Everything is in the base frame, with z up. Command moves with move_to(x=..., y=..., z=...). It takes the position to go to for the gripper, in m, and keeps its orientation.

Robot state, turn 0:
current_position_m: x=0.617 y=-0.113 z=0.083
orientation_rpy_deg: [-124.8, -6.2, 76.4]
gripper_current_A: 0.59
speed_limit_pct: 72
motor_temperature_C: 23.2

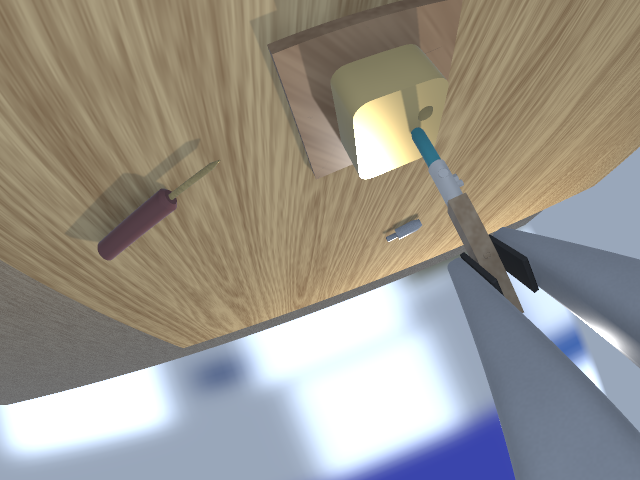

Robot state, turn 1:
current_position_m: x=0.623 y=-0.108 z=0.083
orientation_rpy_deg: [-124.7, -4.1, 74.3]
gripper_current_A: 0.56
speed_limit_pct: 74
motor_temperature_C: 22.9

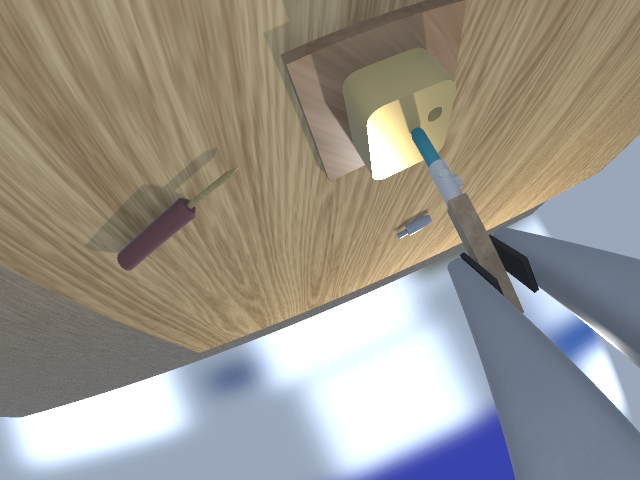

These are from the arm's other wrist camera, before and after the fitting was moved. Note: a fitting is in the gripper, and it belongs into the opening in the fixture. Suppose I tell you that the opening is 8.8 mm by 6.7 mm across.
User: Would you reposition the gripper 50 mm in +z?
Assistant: move_to(x=0.623, y=-0.108, z=0.133)
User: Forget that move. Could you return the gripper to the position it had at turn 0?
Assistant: move_to(x=0.617, y=-0.113, z=0.083)
